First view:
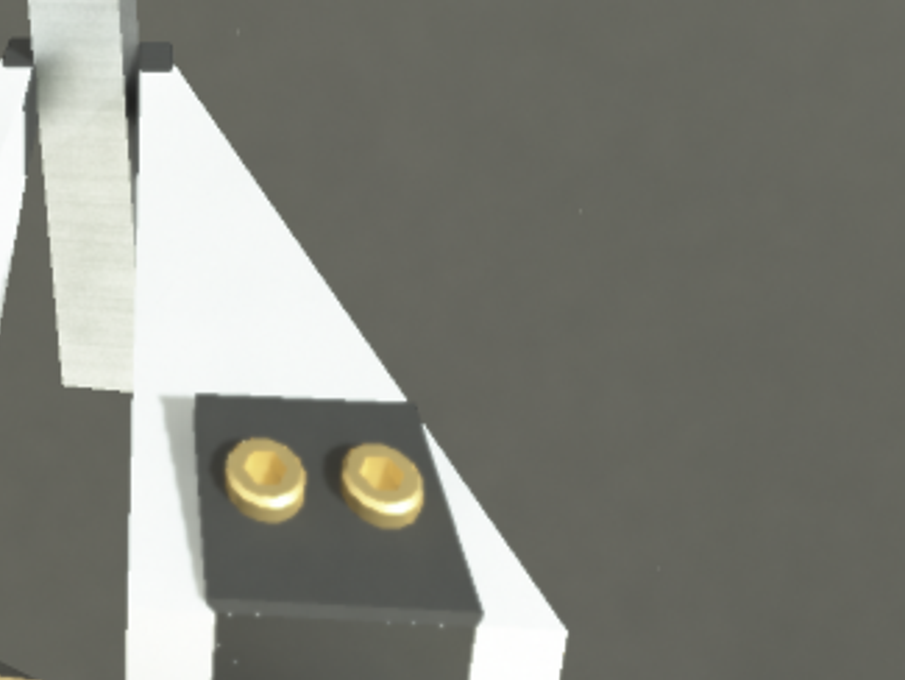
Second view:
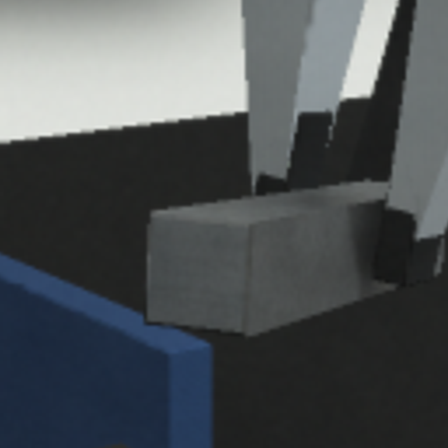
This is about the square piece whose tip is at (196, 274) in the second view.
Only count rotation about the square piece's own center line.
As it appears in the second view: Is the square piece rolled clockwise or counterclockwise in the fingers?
counterclockwise
